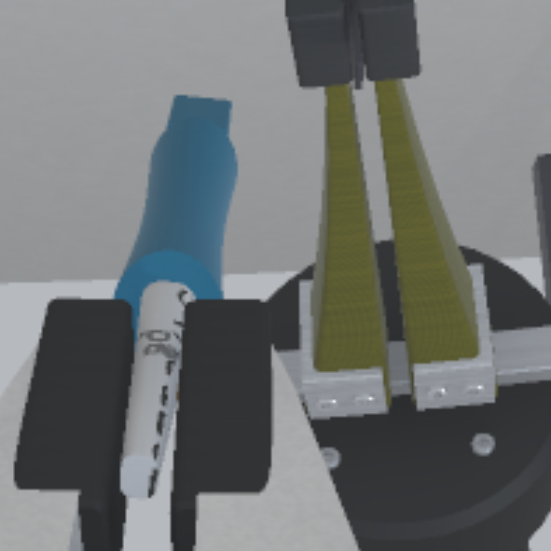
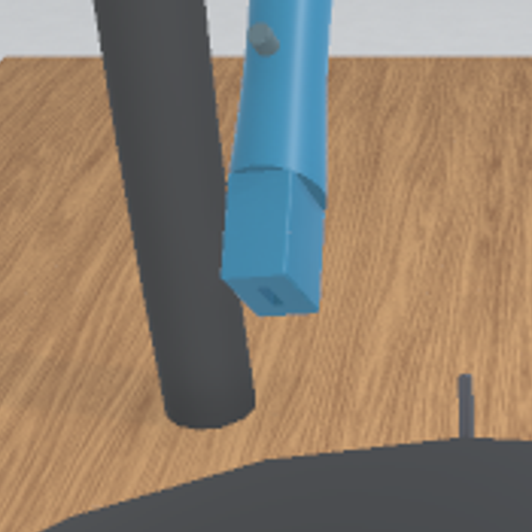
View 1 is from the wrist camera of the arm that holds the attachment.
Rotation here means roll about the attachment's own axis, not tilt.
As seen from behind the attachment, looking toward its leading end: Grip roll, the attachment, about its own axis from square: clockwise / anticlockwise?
Clockwise

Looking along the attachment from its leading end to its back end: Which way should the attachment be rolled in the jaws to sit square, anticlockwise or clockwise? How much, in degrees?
5.8 degrees clockwise

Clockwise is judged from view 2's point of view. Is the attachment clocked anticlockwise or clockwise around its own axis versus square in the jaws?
Anticlockwise

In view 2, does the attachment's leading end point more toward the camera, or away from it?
Toward
